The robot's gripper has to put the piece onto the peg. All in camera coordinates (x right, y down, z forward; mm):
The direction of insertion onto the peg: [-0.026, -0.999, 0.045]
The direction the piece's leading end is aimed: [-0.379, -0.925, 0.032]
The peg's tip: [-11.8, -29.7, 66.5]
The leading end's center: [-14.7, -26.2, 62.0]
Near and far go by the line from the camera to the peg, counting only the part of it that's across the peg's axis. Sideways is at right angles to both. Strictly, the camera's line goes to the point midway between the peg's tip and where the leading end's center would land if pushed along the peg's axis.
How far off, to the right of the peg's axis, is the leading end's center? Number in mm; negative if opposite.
-3.8
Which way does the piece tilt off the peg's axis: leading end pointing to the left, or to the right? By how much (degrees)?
20.5° left
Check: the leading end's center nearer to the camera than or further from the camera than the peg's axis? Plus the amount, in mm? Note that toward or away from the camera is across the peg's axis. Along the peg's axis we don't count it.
3.6 mm nearer
